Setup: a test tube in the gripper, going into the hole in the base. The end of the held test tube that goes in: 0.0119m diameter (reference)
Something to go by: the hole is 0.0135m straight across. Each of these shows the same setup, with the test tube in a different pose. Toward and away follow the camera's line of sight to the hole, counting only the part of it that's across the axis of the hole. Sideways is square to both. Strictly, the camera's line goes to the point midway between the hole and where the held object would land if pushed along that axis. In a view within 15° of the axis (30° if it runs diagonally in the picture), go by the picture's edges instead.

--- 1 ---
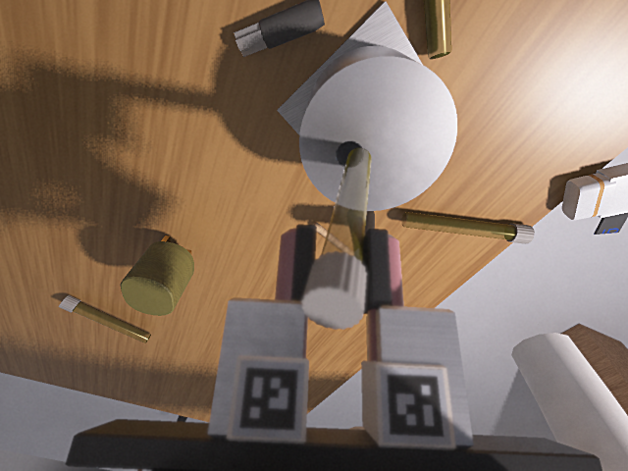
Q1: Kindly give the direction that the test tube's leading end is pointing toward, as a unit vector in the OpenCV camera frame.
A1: [0.20, -0.58, 0.79]

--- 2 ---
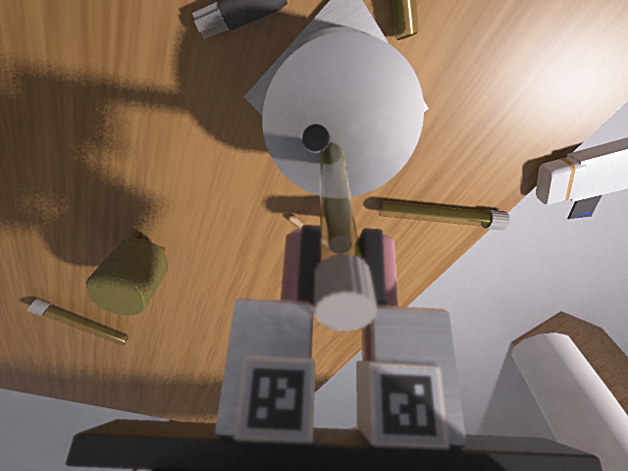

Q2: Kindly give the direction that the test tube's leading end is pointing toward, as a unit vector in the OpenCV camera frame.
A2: [0.02, -0.61, 0.79]

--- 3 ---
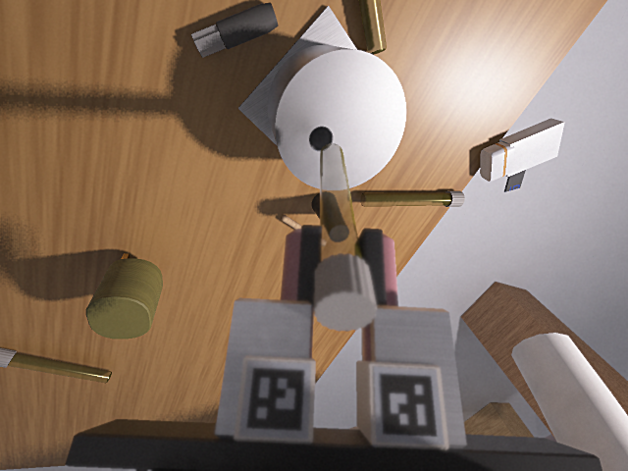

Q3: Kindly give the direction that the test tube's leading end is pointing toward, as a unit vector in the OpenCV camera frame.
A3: [0.02, -0.61, 0.79]

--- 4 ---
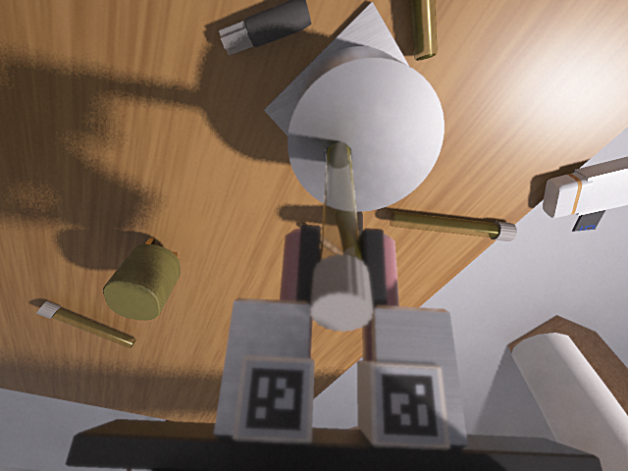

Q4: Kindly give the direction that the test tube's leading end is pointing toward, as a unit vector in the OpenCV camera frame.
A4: [0.07, -0.62, 0.78]

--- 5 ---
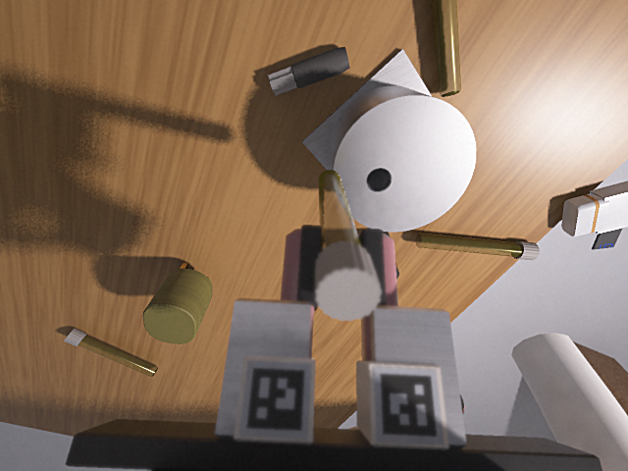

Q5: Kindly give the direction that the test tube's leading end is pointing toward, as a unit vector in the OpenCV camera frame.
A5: [0.01, -0.45, 0.89]

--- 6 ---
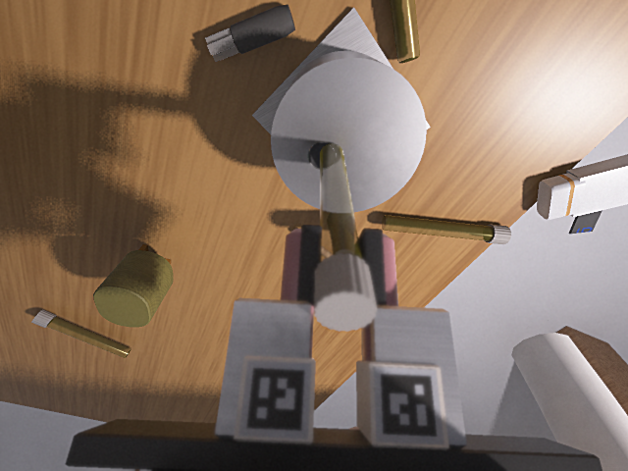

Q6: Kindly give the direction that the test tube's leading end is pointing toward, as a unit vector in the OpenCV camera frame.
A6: [0.02, -0.61, 0.79]
